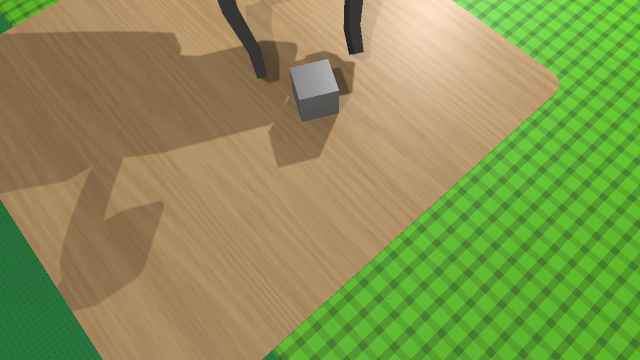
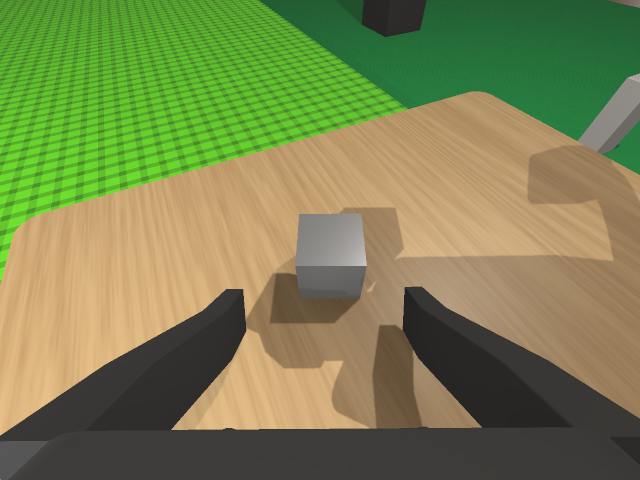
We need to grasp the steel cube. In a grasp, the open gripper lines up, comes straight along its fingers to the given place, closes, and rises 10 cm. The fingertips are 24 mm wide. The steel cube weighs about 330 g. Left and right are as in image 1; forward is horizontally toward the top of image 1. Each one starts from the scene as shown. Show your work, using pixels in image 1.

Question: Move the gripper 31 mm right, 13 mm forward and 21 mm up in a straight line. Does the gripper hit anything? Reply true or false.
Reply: Path of the gripper's tip: (309, 65) to (343, 37)
Height above the table: 15 mm to 36 mm
Nothing is in the way.
Answer: false

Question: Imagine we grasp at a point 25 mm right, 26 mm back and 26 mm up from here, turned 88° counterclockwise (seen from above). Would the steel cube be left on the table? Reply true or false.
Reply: Open fingertips: (324, 33) and (350, 108)
Their height above the table: 41 mm
Way in: clear.
The fingers overlap it by 4 mm from their tips.
Width at the pads: 34 mm
Once gripped, the pads press on it head-on.
Weight: about 330 g
Center of mass: (314, 91)
The pads can hold that.
Answer: false

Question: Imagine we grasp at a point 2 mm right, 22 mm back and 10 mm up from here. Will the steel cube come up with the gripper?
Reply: Open fingertips: (266, 89) and (354, 67)
Their height above the table: 25 mm
Way in: clear.
The fingers overlap it by 13 mm from their tips.
Width at the pads: 34 mm
Once gripped, the pads press on it head-on.
Weight: about 330 g
Center of mass: (314, 91)
The pads can hold that.
Answer: Yes

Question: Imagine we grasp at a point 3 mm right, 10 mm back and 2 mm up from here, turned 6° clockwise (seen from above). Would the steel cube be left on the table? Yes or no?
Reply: Open fingertips: (268, 80) and (356, 65)
Their height above the table: 16 mm
Way in: clear.
The fingers overlap it by 7 mm from their tips.
Width at the pads: 34 mm
Once gripped, the pads press on it head-on.
Weight: about 330 g
Center of mass: (314, 91)
The pads can hold that.
Answer: No

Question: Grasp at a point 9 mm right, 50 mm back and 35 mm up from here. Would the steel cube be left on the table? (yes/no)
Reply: Open fingertips: (269, 98) and (365, 74)
Their height above the table: 50 mm
Way in: clear.
Between the pads: nothing. They close 8 mm to the side of it.
Answer: yes

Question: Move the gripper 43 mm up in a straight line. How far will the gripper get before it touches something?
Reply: Path of the gripper's tip: (309, 65) to (307, 32)
Height above the table: 15 mm to 58 mm
Nothing is in the way.
Answer: All the way
